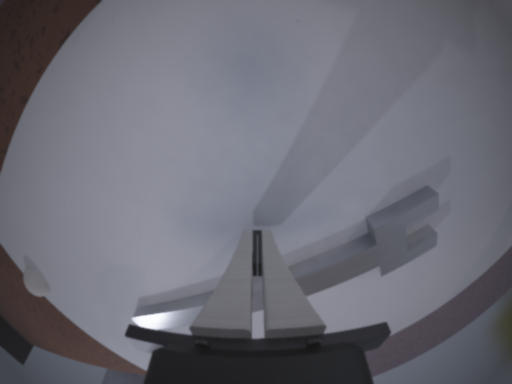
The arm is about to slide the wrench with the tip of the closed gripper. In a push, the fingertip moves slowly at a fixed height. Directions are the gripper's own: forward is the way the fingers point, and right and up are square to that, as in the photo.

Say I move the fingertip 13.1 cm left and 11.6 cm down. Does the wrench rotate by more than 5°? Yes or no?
No

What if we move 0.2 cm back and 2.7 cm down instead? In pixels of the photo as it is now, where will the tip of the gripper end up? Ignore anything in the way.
[257, 271]

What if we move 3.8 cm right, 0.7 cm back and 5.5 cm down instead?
[310, 301]

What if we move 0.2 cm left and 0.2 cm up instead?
[252, 232]
